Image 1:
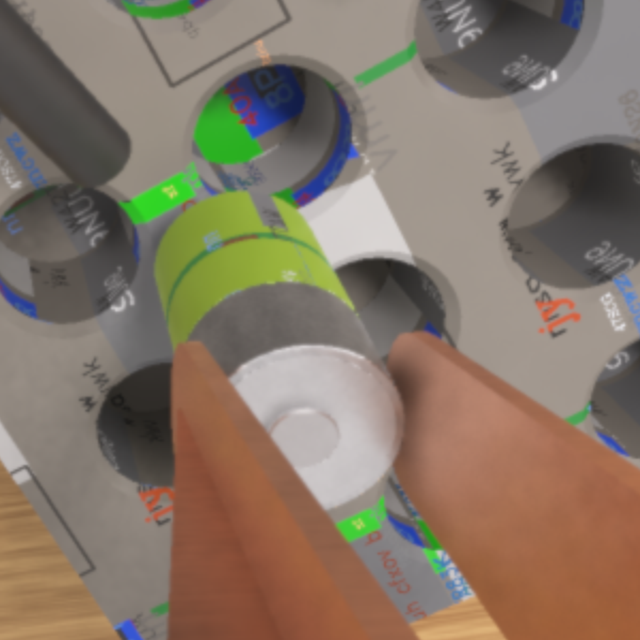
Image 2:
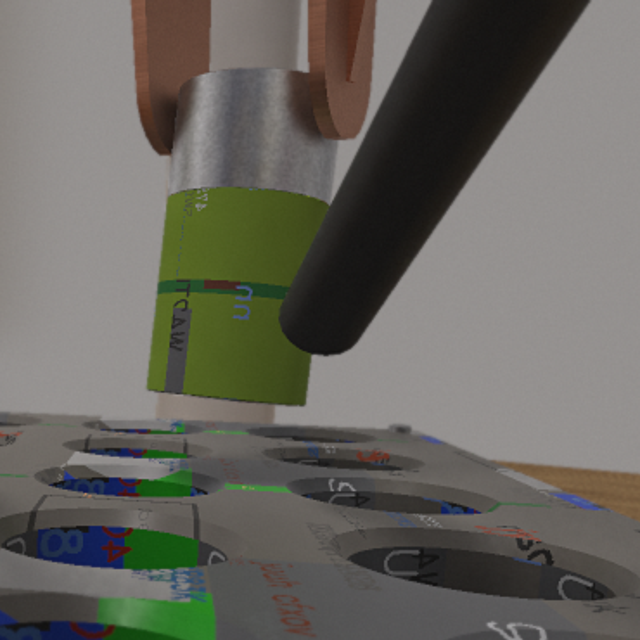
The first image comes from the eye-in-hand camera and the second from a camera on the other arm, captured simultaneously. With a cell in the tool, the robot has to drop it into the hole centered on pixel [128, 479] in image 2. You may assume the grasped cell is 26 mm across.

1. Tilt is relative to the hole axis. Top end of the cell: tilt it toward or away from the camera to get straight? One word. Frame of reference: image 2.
toward

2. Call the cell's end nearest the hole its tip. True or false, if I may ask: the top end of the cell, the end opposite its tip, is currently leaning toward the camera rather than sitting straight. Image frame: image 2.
False

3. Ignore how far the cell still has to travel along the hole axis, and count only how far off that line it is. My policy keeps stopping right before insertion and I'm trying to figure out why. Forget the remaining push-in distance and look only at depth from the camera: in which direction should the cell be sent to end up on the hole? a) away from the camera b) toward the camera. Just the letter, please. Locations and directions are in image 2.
b

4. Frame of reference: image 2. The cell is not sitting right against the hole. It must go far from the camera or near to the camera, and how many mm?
Near to the camera, by 10 mm.

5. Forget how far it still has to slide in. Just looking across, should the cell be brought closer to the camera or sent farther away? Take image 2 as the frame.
closer

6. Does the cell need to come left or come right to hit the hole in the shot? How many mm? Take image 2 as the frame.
Left, 15 mm

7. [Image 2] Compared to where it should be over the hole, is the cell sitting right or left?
right

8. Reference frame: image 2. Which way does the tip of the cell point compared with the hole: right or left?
Left

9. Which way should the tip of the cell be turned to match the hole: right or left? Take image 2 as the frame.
Right

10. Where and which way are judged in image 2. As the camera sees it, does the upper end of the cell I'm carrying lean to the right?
Yes
